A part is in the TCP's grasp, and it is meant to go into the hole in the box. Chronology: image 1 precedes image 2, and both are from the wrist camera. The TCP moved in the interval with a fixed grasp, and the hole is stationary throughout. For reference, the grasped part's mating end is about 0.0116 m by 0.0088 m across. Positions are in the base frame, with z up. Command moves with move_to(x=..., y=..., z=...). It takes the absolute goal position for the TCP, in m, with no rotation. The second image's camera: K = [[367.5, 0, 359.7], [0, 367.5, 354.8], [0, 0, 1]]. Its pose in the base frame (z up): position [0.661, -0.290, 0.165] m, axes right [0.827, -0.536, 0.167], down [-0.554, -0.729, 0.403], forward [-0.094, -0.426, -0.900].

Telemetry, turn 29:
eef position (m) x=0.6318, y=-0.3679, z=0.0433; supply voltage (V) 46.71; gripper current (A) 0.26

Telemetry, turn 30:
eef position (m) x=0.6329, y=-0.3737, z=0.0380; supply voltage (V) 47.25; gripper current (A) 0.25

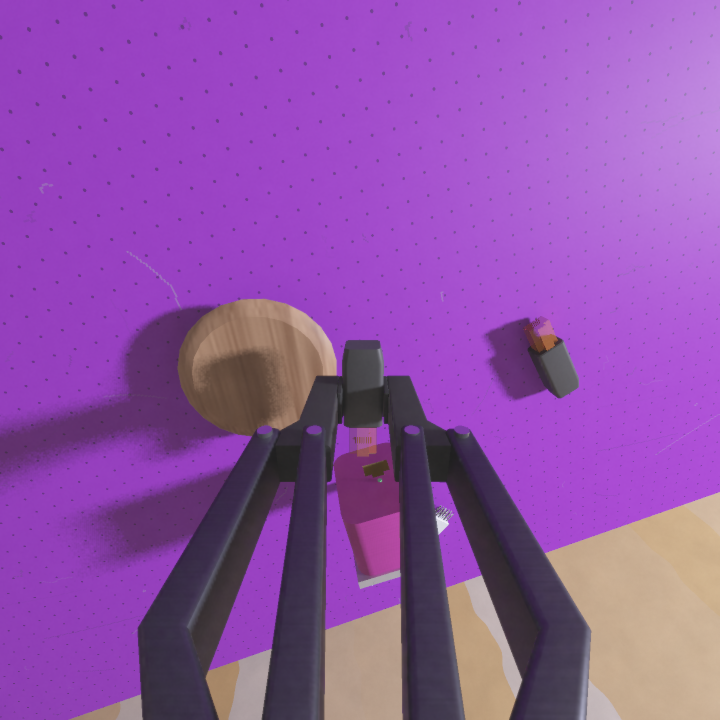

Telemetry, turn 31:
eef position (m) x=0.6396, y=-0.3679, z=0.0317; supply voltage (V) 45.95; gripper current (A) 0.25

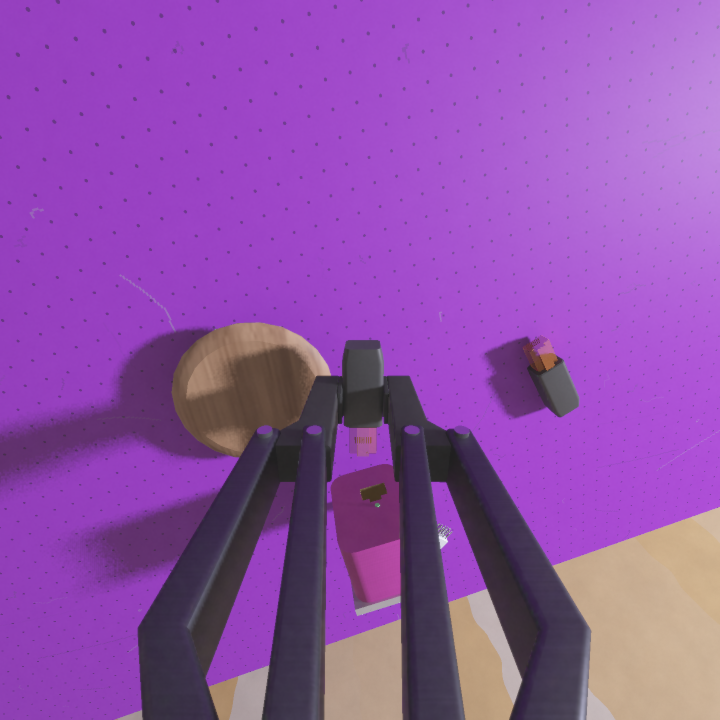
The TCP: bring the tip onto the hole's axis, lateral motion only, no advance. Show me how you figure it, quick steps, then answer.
Now at x=0.6396, y=-0.3679, z=0.0317
Move by x=-0.0002, y=0.0001, z=0.0000
x: 0.6396 - 0.0002 = 0.6394
y: -0.3679 + 0.0001 = -0.3678
z: 0.0317 + 0.0000 = 0.0317
=> move_to(x=0.6394, y=-0.3678, z=0.0317)

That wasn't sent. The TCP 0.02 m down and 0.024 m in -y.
move_to(x=0.6396, y=-0.3919, z=0.0117)
